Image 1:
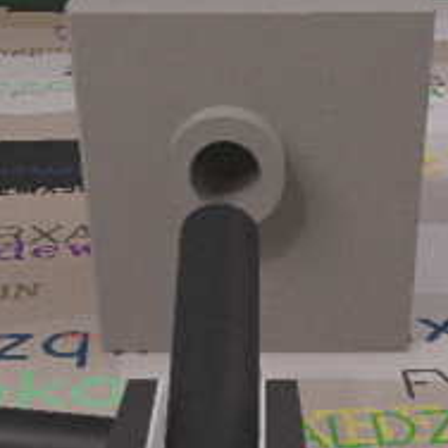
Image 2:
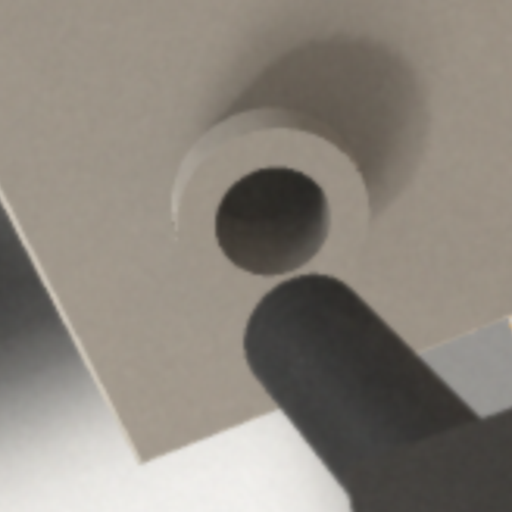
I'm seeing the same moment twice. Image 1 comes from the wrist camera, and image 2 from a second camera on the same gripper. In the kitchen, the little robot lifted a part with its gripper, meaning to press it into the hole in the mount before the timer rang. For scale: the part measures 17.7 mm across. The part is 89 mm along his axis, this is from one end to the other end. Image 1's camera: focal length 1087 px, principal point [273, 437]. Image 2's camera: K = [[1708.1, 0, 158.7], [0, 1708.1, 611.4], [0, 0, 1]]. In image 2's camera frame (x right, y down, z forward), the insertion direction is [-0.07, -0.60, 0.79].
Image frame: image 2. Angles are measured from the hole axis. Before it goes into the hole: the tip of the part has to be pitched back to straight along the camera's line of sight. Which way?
Toward the lens
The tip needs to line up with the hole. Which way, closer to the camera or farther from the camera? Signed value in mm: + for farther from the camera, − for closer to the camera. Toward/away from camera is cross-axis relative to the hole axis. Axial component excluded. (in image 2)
0.0
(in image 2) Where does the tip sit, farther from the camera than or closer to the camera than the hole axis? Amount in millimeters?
0.0 mm
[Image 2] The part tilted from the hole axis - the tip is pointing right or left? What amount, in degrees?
12.3 degrees left
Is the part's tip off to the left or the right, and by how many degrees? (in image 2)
The left, 12.3°
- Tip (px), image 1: [219, 236]
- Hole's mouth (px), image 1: [225, 175]
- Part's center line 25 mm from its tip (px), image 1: [217, 309]
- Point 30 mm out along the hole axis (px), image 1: [220, 224]
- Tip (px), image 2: [305, 335]
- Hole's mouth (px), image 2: [272, 222]
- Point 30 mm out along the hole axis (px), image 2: [298, 313]
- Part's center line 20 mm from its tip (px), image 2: [357, 394]
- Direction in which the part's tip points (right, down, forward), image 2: [-0.26, -0.51, 0.82]
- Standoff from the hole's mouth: 36.6 mm
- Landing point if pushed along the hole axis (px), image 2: [272, 222]
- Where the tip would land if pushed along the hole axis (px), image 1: [225, 175]
